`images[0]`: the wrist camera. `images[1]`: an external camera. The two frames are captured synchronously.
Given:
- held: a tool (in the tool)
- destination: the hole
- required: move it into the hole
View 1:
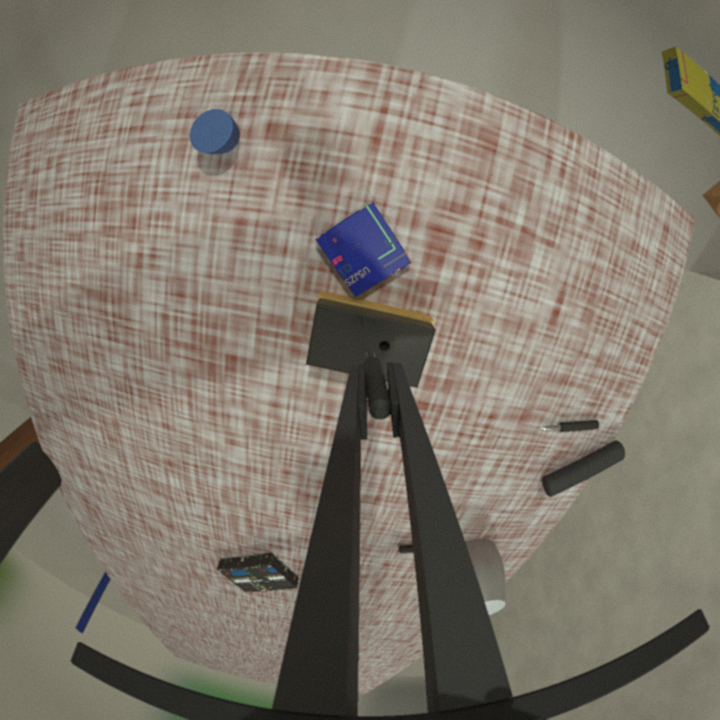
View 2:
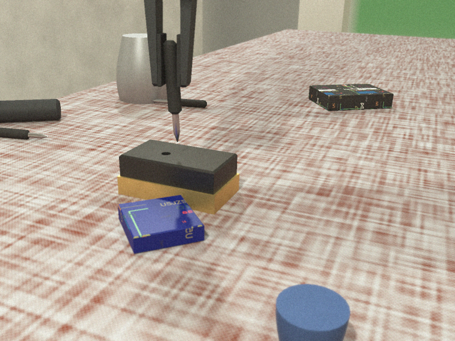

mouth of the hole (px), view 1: (384, 345)
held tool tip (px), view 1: (369, 349)
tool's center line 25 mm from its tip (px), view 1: (373, 369)
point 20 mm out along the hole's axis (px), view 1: (386, 360)
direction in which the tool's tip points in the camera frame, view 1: [-0.04, -0.39, 0.92]
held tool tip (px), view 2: (177, 141)
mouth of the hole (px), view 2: (166, 153)
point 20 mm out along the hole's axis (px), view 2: (165, 122)
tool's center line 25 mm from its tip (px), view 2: (174, 102)
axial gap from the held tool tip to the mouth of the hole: 8.9 mm
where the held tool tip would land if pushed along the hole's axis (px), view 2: (177, 155)
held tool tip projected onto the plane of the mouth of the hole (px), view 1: (369, 343)
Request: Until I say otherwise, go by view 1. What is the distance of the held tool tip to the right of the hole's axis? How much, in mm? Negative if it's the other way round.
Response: -7.9
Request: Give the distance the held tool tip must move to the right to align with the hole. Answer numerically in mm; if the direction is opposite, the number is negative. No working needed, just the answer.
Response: 7.9
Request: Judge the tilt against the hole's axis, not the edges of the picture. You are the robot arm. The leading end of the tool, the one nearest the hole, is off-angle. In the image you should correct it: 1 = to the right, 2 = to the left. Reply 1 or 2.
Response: 1
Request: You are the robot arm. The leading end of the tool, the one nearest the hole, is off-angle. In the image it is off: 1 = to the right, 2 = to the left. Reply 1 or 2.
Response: 2
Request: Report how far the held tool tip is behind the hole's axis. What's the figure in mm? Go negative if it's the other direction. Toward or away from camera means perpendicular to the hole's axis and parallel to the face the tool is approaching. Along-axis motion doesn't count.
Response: -2.2
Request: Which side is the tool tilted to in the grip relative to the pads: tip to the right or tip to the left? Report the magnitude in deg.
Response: 3° left
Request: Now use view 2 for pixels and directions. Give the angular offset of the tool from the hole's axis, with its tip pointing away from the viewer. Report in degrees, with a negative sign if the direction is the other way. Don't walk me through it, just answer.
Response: -1
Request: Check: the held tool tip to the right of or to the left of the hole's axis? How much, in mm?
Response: 7.3 mm right
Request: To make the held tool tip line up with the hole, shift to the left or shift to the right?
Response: left
